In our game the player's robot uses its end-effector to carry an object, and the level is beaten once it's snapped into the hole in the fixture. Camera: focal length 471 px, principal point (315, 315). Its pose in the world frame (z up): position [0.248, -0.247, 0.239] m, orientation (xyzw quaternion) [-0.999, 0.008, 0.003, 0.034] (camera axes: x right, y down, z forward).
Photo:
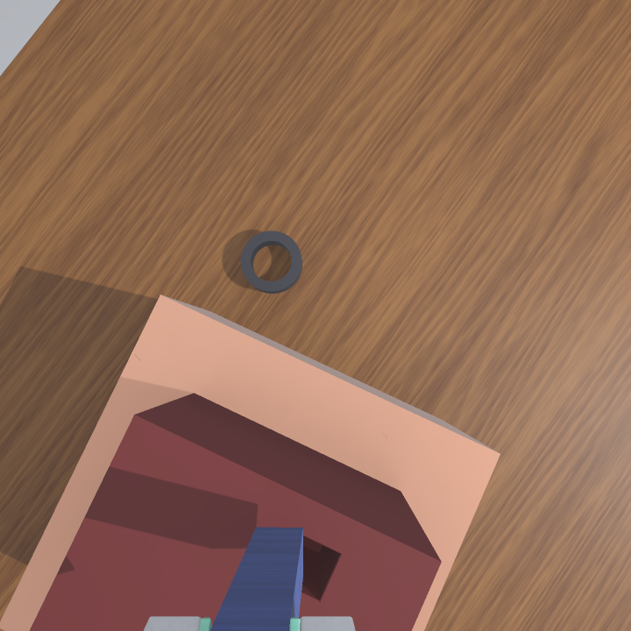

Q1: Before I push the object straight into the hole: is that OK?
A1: Not yet. Swing the object's back end 3 degrees further from the camera, pivoting on its leading end. Roll it 25 degrees clockwise, as seen from its back end. Move the object 6 mm to the right and 6 mm further from the camera. Then push it straight in.
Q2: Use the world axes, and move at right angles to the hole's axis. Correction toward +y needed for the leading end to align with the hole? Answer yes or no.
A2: no
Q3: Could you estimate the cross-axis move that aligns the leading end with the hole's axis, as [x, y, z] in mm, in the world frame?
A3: [5.5, -6.7, 0.0]
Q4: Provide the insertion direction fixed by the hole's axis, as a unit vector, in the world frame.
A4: [0.00, 0.00, -1.00]
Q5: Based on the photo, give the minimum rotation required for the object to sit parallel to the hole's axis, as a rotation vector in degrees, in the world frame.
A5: [3, 1, 0]
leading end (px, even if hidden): (279, 551)
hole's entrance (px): (307, 566)
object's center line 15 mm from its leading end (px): (271, 583)
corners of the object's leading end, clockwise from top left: (258, 528), (301, 529), (300, 574), (257, 573)
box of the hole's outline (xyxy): [273, 532, 340, 601]
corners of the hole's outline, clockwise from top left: (295, 532), (340, 554), (319, 601), (273, 579)
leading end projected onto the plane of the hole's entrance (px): (282, 536)
